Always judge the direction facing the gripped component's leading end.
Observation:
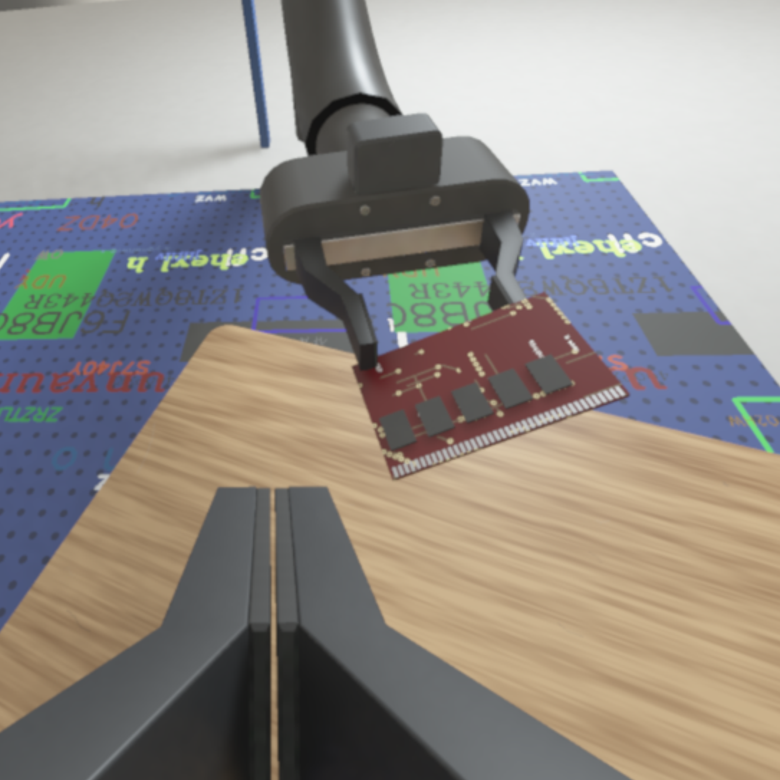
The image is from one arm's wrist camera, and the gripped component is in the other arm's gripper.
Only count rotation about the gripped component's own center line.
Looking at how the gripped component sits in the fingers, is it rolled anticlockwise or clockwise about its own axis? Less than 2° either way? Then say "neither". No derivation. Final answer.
anticlockwise
